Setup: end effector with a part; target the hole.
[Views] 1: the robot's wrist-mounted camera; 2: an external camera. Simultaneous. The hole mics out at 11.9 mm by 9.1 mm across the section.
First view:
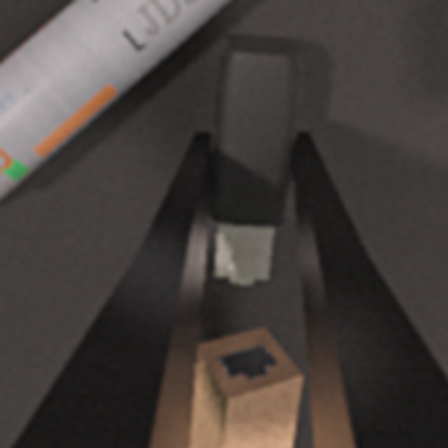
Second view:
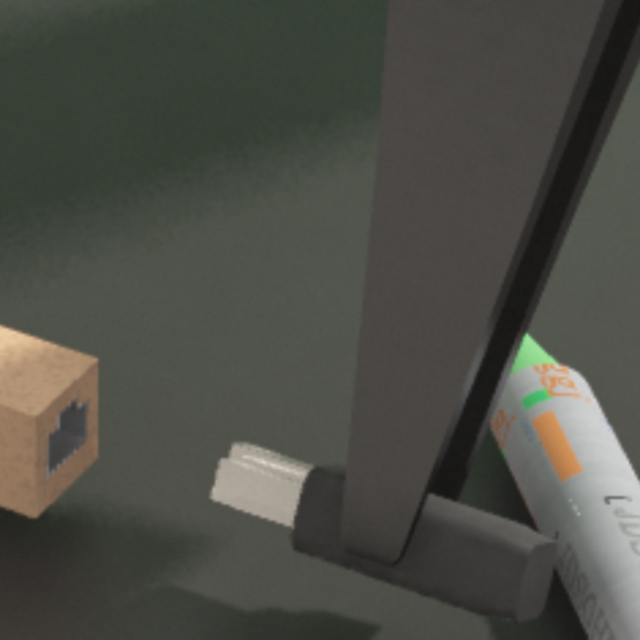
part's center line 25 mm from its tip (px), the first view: (251, 169)
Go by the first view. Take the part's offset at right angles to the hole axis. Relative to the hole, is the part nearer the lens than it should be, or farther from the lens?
Nearer
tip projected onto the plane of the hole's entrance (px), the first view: (232, 365)
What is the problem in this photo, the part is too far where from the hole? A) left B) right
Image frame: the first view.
A
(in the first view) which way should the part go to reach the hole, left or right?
right
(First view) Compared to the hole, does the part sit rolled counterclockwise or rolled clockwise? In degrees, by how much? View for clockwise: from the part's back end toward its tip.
27.9 deg clockwise
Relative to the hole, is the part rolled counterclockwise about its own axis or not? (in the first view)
no
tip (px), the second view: (229, 476)
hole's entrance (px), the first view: (247, 360)
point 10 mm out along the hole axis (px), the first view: (251, 327)
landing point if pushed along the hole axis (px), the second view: (80, 425)
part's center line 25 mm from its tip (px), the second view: (373, 525)
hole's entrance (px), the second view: (67, 438)
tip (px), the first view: (241, 269)
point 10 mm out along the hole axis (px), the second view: (121, 457)
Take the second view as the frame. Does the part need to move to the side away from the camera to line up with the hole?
No
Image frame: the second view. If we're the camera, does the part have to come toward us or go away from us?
toward us
